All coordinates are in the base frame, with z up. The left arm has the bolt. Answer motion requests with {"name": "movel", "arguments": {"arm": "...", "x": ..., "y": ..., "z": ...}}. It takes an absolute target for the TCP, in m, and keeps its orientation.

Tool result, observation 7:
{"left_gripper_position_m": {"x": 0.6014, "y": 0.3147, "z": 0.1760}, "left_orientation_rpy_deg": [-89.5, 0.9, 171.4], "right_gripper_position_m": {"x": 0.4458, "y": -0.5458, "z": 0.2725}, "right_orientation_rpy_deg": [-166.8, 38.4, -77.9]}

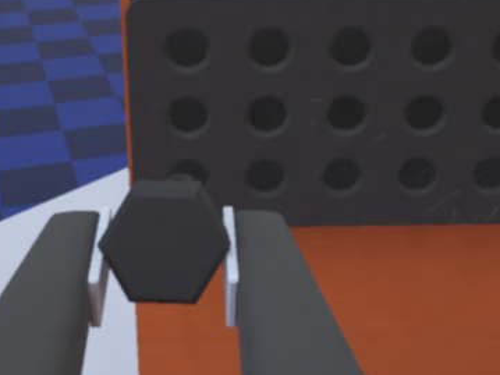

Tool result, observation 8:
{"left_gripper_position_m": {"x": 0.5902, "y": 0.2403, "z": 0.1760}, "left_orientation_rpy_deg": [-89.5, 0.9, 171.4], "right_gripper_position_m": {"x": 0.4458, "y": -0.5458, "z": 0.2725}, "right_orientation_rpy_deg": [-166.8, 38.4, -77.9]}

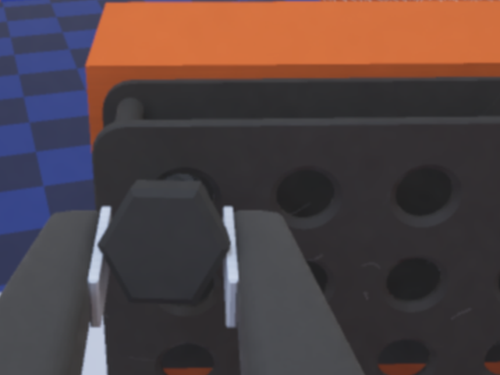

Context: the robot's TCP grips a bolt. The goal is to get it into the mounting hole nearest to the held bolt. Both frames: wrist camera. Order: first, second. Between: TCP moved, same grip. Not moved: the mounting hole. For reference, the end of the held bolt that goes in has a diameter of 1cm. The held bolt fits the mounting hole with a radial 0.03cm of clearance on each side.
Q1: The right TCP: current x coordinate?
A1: 0.4458
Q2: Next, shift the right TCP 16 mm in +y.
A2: {"name": "movel", "arguments": {"arm": "right", "x": 0.4458, "y": -0.5298, "z": 0.2725}}
